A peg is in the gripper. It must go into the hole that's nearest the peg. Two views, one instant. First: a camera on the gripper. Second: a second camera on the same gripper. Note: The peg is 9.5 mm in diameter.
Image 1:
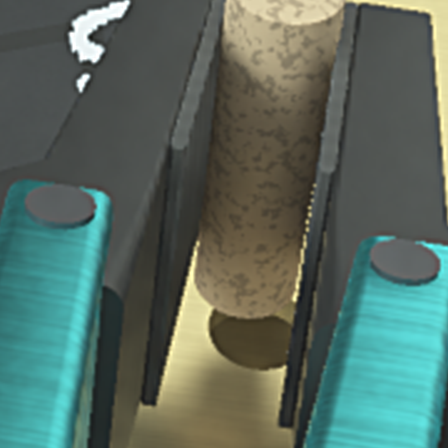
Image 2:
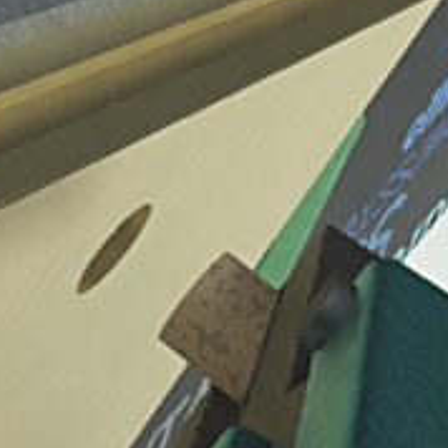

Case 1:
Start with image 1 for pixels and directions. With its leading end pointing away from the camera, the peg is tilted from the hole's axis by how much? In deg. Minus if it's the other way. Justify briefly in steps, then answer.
Leading end at (245, 279)
30 mm back along its center line: (281, 28)
If it were straight, that would be at (276, 38)
The difference has a component of 10.1 px away from the camera
At about 8.23 px/mm, that's 10.1 / 8.23 = 1.2 mm
Its back end leans asin(1.2 / 30) = 2° that way, so its leading end points toward the camera
Answer: -2
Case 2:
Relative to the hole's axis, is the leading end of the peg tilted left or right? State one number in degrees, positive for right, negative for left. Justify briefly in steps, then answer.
Leading end at (245, 279)
30 mm back along its center line: (281, 28)
If it were straight, that would be at (276, 38)
The difference has a component of 3.6 px right
At about 12.36 px/mm, that's 3.6 / 12.36 = 0.3 mm
Its back end leans asin(0.3 / 30) = 1° that way, so its leading end points left
Answer: -1
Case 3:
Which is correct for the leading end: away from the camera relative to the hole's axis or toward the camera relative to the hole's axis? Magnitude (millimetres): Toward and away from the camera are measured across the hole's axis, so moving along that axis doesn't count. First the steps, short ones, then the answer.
Image 1: leading end at (245, 279), hole at (260, 328)
Image 2: leading end at (193, 295), hole at (114, 249)
Let g be the gap along the axis, d the offset away from image 1's camera, and s the offset to the right in image 1
s ≈ -2.0 mm
In image 1 it looks 4.3 mm out along the axis: 0.63 g + 0.77 d + 0.01 s = 4.3
In image 2 it looks 7.6 mm out along the axis: 0.98 g + 0.18 d + 0.1 s = 7.6
Solving: g = 8.2 mm, d = -1.1 mm
Answer: Toward, 1.1 mm
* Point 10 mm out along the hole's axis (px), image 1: (269, 259)
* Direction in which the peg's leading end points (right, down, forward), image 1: [-0.10, 0.73, 0.67]
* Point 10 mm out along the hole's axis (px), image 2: (204, 322)
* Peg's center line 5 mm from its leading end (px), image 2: (239, 332)
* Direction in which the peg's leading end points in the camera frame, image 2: [-0.78, -0.62, 0.02]
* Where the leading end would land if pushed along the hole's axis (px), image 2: (119, 235)
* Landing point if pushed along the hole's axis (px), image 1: (238, 334)
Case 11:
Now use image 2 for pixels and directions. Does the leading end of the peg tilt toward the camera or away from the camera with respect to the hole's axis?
Toward
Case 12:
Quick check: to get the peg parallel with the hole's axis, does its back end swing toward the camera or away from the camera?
Toward
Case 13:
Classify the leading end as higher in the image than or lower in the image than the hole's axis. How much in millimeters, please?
Higher, 1.2 mm
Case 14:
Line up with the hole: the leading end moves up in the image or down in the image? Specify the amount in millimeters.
Down, 1.2 mm
